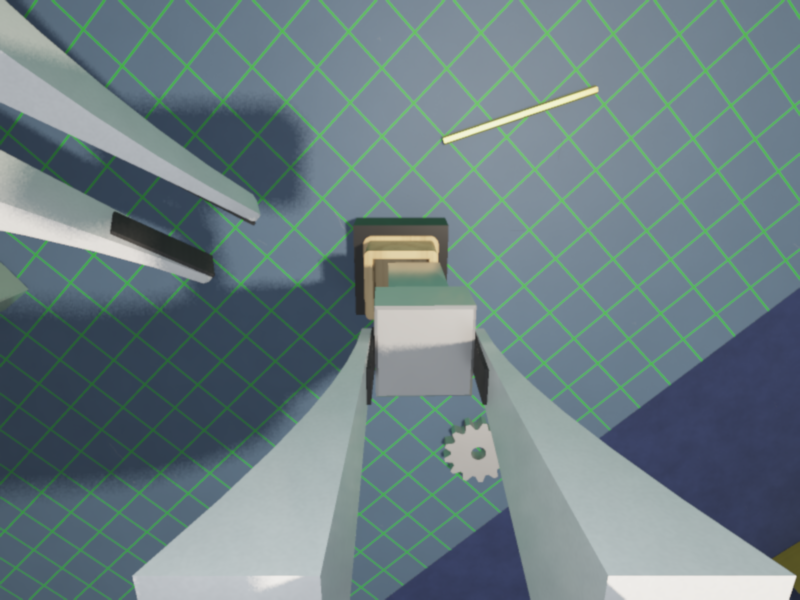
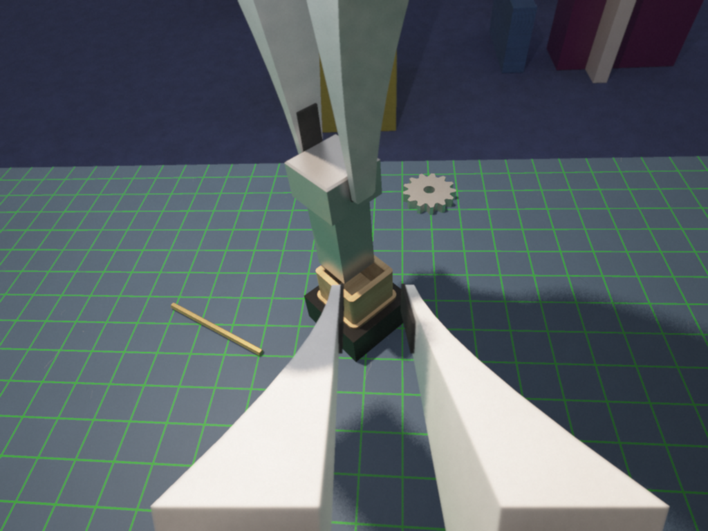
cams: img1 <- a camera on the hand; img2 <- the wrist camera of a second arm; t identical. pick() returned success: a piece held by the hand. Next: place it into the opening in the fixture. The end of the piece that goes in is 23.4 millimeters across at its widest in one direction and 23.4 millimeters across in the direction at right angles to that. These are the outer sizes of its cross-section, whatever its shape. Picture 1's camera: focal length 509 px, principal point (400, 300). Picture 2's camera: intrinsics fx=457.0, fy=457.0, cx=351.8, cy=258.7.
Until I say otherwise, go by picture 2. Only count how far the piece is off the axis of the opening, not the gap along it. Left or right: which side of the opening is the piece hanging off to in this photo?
left

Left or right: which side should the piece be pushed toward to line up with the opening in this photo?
right

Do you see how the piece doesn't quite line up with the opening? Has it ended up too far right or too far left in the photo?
It's ended up too far left.

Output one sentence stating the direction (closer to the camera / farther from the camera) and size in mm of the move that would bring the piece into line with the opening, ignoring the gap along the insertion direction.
Move it 4.5 mm closer to the camera.

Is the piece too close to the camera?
No.
